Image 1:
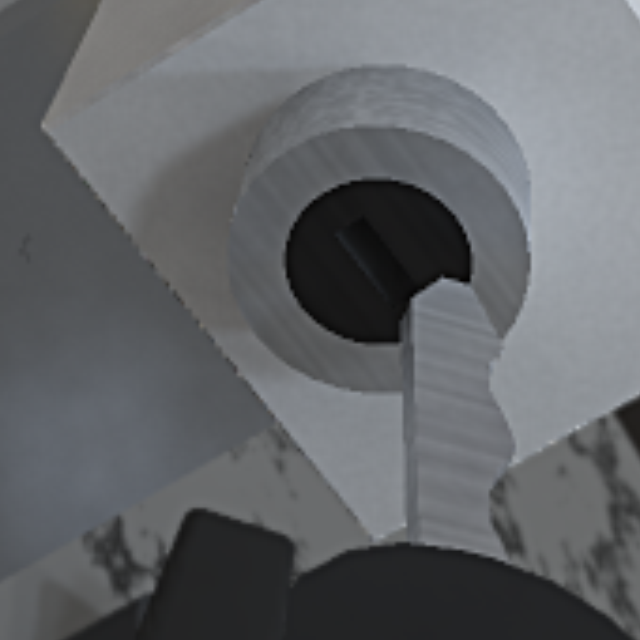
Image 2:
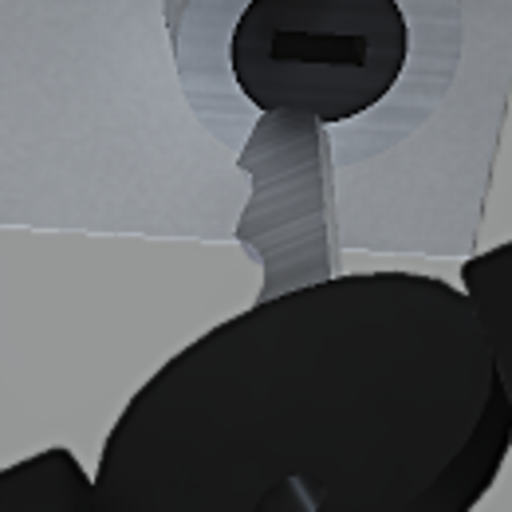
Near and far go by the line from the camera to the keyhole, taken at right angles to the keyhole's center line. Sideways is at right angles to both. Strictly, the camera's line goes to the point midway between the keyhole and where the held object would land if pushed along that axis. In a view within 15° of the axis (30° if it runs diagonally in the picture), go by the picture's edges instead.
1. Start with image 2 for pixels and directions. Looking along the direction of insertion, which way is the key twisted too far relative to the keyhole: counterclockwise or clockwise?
counterclockwise

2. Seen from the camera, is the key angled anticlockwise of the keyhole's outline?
Yes

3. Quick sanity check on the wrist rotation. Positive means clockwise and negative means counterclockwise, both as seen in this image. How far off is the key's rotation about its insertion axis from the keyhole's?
-35°

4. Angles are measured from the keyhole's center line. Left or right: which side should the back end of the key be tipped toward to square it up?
Right

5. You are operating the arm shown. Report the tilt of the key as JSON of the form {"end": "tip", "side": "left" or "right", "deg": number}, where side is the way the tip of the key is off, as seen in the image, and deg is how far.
{"end": "tip", "side": "right", "deg": 7}

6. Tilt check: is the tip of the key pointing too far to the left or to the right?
right

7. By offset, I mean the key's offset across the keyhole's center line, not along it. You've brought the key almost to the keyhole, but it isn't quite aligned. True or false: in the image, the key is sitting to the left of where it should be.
True

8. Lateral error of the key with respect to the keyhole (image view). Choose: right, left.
Left

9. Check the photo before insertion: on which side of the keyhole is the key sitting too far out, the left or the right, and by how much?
The left, 4.1 mm

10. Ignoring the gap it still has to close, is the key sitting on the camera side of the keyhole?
No

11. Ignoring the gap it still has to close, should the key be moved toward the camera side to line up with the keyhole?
Yes
